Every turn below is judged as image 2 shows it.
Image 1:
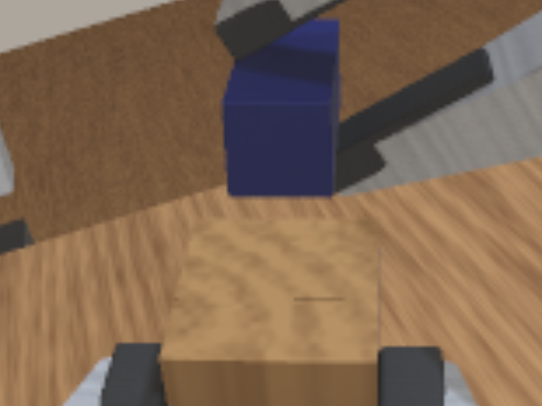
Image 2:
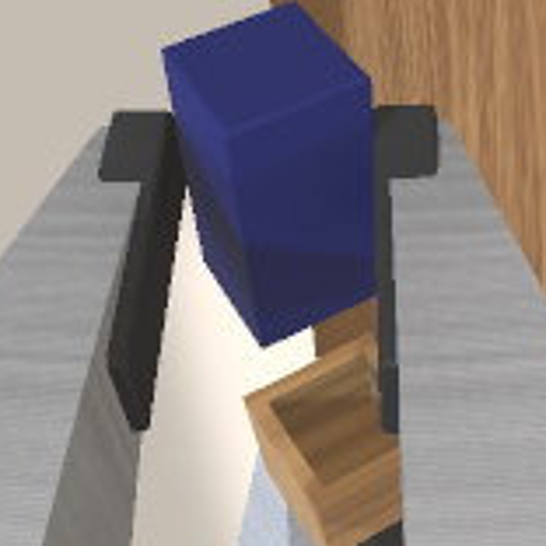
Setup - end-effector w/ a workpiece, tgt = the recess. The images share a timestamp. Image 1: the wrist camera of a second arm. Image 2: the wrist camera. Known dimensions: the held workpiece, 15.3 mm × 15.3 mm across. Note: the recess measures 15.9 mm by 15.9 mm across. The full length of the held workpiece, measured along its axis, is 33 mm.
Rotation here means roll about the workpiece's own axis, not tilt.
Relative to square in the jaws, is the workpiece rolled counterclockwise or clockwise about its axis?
Counterclockwise
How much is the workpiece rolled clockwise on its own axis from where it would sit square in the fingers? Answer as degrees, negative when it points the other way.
-30.7
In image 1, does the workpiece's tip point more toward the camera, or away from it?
Toward
